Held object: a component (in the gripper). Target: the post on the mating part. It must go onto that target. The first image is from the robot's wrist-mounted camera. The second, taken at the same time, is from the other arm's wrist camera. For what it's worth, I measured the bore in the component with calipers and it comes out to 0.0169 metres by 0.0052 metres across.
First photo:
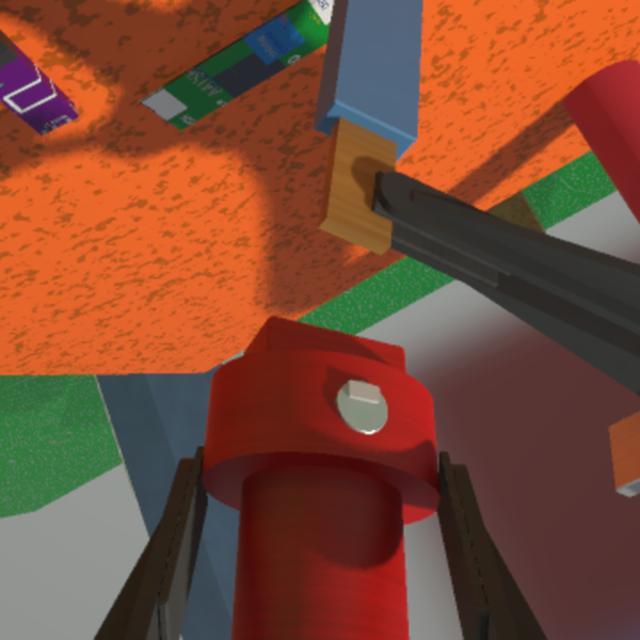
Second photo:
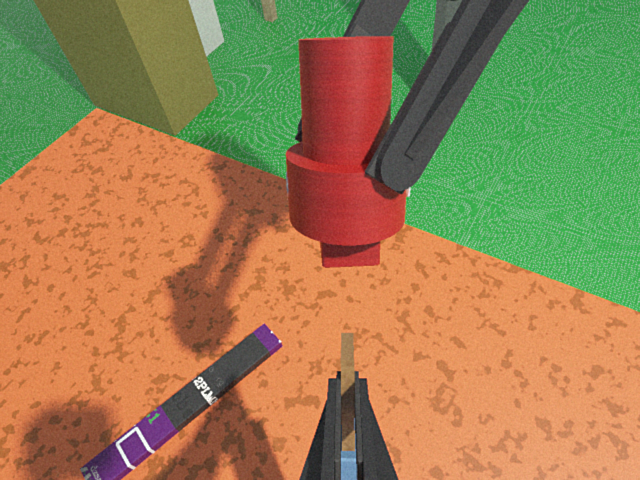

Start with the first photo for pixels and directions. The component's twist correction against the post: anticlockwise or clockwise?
The twist correction is clockwise.
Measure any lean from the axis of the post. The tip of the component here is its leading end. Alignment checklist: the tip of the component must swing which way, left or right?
right
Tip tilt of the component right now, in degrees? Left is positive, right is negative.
+5°
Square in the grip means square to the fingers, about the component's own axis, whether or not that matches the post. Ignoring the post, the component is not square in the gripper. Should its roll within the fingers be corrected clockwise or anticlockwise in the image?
Anticlockwise
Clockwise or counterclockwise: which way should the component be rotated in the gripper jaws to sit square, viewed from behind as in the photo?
Counterclockwise
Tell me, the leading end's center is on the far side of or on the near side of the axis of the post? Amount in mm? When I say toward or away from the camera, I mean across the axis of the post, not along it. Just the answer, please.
Near side, 1.9 mm
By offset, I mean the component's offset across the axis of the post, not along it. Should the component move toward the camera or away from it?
away
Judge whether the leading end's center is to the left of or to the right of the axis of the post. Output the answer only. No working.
Left
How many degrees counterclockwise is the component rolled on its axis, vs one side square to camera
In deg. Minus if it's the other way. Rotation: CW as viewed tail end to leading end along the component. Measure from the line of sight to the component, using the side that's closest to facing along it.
-23
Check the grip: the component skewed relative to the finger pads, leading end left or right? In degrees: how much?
0°
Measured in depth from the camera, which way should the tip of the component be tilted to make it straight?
Away from the camera
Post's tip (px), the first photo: [354, 237]
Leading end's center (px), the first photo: [323, 350]
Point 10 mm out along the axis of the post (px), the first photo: [350, 273]
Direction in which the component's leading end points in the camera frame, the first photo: [0.05, -0.77, 0.63]
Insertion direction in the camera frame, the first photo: [0.15, -0.74, 0.66]
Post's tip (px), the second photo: [347, 345]
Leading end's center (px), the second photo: [346, 245]
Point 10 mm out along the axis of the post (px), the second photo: [346, 315]
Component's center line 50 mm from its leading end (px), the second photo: [345, 61]
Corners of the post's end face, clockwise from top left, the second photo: [340, 332], [353, 332], [354, 360], [340, 360]
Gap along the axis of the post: 30.5 mm
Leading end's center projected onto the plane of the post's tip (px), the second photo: [347, 338]
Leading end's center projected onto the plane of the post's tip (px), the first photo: [337, 229]
